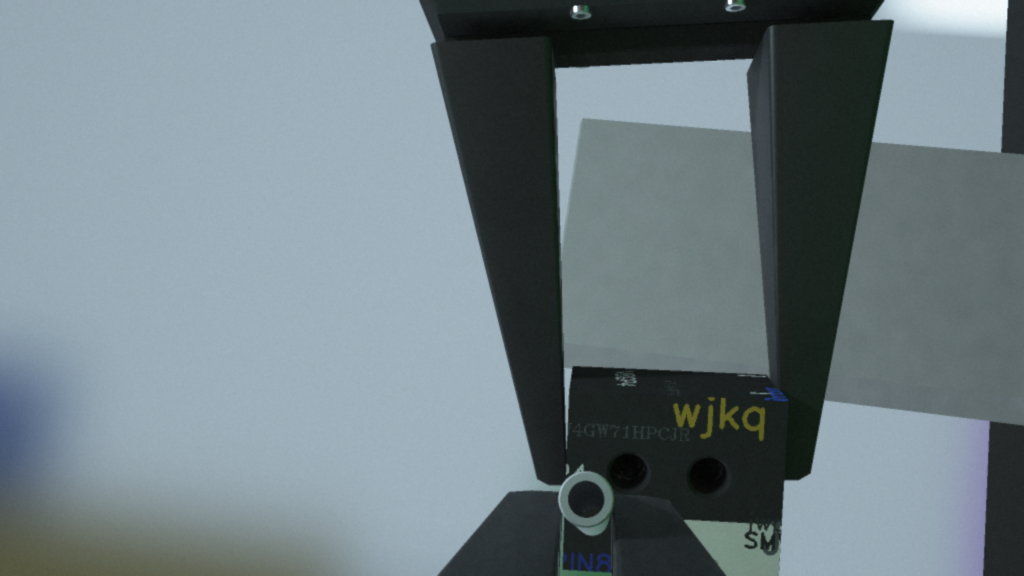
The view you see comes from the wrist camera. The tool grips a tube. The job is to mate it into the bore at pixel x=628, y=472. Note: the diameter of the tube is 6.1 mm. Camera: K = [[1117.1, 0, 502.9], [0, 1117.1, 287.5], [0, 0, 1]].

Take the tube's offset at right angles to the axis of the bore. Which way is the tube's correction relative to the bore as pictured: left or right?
Right

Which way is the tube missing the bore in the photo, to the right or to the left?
It's missing it to the left.

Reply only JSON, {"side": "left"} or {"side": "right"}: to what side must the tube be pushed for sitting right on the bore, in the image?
{"side": "right"}

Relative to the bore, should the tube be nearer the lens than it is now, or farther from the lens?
Nearer

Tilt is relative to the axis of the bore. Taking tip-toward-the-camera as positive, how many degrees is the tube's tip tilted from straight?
-18 degrees

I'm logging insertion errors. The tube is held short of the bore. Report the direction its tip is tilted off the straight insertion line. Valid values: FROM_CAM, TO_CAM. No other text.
FROM_CAM

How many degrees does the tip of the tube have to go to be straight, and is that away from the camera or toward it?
18°, toward the camera
